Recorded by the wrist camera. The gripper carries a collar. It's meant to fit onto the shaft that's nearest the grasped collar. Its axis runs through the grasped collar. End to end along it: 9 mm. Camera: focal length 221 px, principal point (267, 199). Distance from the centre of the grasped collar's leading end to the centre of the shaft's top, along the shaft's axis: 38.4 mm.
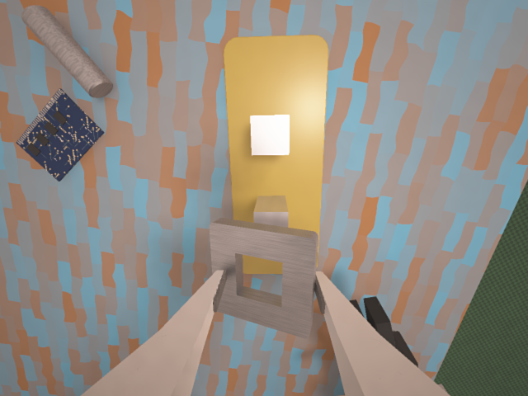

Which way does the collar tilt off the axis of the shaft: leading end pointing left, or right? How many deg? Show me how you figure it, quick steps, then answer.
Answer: Leading end at (264, 271)
10 mm back along its center line: (257, 280)
If it were straight, that would be at (263, 281)
The difference has a component of 5.7 px left
At about 1.79 px/mm, that's 5.7 / 1.79 = 3.2 mm
Its rear end leans asin(3.2 / 10) = 19° that way, so its leading end points right
Answer: Right, 19°
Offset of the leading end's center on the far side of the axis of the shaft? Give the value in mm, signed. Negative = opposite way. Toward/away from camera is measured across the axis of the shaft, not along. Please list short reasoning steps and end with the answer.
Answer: Leading end at (264, 271), shaft at (271, 228)
Gap along the axis ≈ 38.4 mm
Pushed straight on, it lands at (266, 242)
Its miss has a component of 14.3 px farther from the camera
Scale that way ≈ 1.21 px/mm
Offset = 14.3 / 1.21 = 11.8 mm
Answer: 11.8
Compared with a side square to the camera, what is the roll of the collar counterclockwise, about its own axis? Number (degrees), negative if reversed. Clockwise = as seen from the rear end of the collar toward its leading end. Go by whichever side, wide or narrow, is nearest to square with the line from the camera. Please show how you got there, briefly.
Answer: Across its leading end, its midline runs from (220, 261) to (315, 282)
Square to the camera, that would run from (224, 241) to (307, 303)
So it's rolled about 29° counterclockwise
Answer: 29
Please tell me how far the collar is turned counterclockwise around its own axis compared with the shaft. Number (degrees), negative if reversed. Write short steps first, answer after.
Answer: Across its leading end, its midline runs from (220, 261) to (315, 282)
Matched to the shaft, that would run from (220, 262) to (315, 281)
So it's rolled about 1° clockwise
Answer: -1
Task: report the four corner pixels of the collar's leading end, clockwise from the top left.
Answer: (217, 217), (318, 231), (311, 327), (222, 301)
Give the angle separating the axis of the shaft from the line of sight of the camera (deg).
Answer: 23°
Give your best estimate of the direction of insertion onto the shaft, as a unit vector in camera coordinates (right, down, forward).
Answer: [0.03, -0.27, 0.96]
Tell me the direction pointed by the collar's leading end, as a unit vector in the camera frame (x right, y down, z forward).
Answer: [0.35, -0.24, 0.91]
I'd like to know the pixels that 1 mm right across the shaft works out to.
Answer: 1.3
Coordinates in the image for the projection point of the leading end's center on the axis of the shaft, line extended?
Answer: (270, 253)
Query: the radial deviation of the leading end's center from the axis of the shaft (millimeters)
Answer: 12.3 mm
